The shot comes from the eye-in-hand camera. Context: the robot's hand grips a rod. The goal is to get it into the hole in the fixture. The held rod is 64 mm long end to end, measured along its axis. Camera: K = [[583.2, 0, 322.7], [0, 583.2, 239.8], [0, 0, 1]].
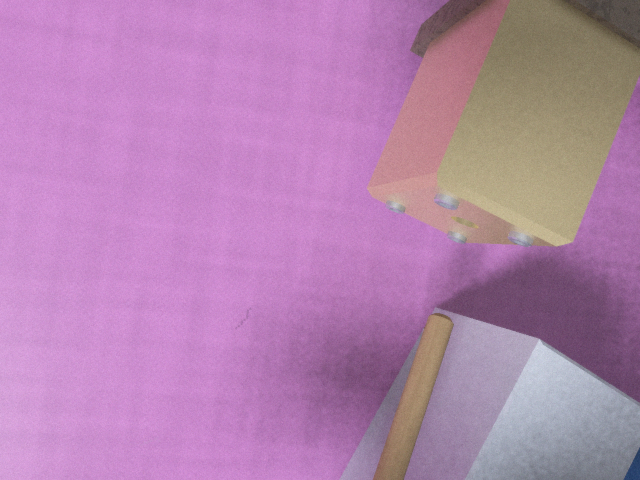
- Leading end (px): [442, 316]
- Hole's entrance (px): [464, 222]
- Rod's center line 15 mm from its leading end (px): [413, 403]
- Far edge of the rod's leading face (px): [441, 318]
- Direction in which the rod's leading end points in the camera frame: [0.37, -0.87, 0.33]
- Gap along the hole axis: 17 mm
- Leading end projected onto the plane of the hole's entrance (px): [482, 221]
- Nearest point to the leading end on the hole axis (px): [427, 311]

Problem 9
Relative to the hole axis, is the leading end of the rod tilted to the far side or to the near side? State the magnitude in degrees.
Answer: 14° to the far side

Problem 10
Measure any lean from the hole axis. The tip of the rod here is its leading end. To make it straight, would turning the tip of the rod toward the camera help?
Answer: Yes

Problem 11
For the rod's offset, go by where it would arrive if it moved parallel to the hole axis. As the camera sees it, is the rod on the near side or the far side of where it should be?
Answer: the near side

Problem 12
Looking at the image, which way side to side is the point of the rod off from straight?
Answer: Left

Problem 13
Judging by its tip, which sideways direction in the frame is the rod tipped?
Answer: Left
